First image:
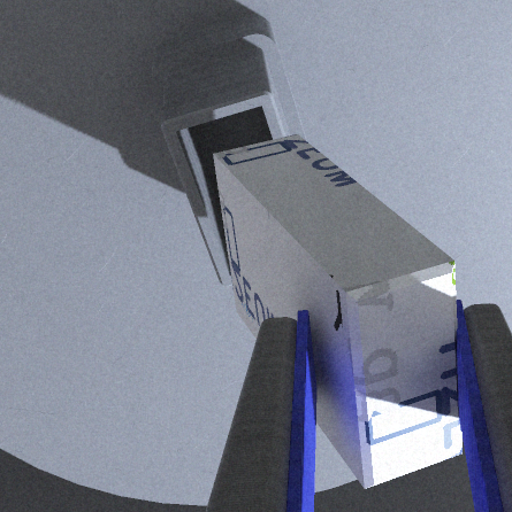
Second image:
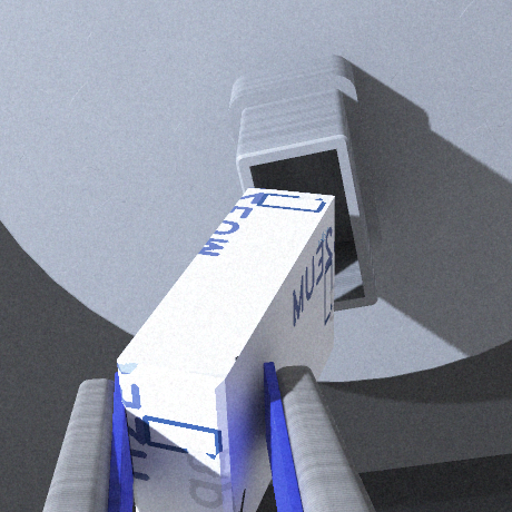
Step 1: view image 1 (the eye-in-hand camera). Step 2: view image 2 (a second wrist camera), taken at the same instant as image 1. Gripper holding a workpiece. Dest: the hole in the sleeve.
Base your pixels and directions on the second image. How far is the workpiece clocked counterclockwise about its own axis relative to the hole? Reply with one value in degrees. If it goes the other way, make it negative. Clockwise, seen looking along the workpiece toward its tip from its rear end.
-11
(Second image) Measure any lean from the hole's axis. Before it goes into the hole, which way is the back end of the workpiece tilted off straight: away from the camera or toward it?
The back end is tilted 2° away from the camera.
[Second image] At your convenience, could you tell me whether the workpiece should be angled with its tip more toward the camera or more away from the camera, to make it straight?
Away
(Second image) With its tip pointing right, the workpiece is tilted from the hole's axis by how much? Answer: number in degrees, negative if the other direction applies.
17
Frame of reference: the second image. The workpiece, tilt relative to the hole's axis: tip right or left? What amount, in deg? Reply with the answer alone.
17 degrees right
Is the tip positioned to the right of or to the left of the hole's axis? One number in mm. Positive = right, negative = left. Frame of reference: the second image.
-2
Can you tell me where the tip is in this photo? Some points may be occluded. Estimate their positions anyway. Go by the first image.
(264, 222)
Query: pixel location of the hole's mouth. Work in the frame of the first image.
(245, 194)
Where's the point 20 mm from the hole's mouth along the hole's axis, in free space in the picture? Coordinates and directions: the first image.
(252, 265)
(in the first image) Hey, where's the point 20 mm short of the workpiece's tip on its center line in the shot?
(325, 288)
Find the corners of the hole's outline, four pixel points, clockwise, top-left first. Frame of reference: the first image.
(175, 131), (261, 105), (309, 252), (230, 276)
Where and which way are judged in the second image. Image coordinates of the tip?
(294, 266)
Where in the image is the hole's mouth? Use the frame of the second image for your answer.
(308, 233)
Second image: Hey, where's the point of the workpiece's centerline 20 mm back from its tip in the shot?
(244, 349)
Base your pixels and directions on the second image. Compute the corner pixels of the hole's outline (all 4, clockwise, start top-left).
(249, 166), (336, 148), (365, 297), (283, 310)
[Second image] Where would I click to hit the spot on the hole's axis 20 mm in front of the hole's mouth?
(311, 306)
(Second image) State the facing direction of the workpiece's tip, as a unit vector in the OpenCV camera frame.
[0.39, -0.50, 0.77]
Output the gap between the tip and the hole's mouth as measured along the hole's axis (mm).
9
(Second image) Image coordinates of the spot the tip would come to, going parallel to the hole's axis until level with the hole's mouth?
(294, 234)
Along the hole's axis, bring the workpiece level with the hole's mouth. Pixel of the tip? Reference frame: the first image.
(260, 191)
